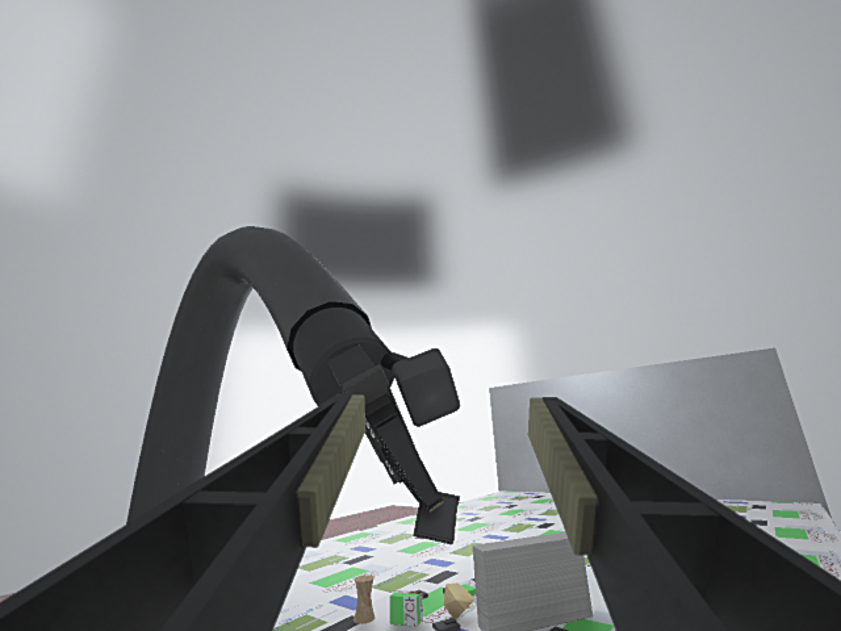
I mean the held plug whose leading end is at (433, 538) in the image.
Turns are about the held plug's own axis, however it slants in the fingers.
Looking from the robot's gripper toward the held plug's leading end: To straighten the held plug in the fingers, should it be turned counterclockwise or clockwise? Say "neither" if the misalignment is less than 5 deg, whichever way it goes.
Clockwise
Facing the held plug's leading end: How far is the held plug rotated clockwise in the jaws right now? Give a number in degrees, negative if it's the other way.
+23
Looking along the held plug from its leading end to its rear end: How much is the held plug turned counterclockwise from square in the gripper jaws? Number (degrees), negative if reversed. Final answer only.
-23
